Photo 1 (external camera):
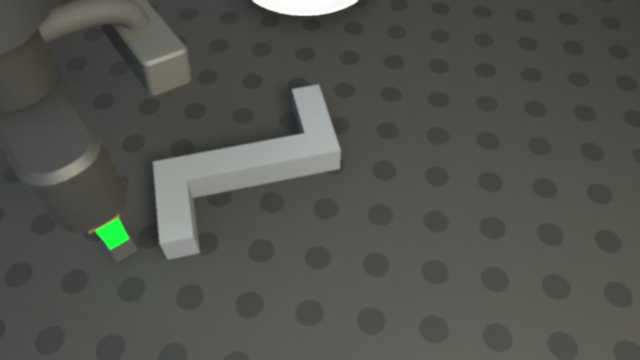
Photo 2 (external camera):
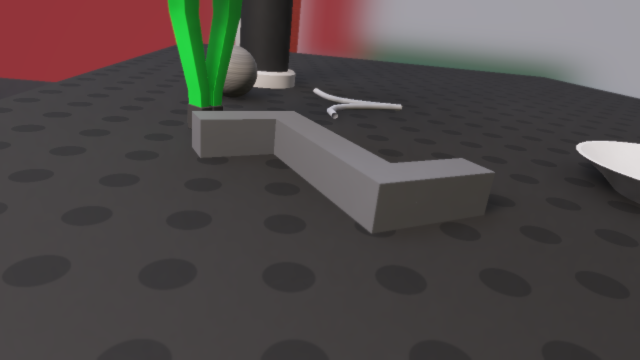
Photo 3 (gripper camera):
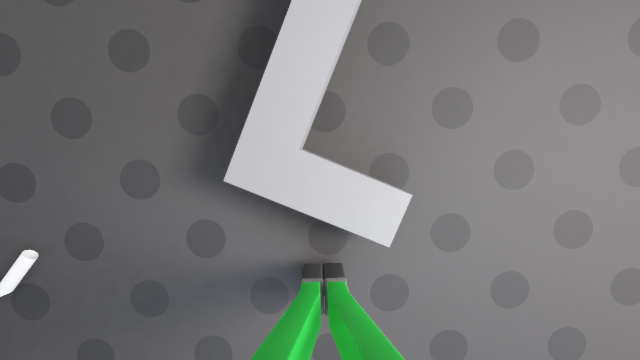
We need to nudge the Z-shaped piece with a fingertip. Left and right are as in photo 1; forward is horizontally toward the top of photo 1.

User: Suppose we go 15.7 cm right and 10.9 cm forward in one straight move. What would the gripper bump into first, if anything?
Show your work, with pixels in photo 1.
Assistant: Path of the gripper's tip: (121, 246) to (327, 134)
Height above the table: 0.4 cm to 0.4 cm
After 2.2 cm, a finger hits the Z-shaped piece at (158, 222).
Answer: The Z-shaped piece
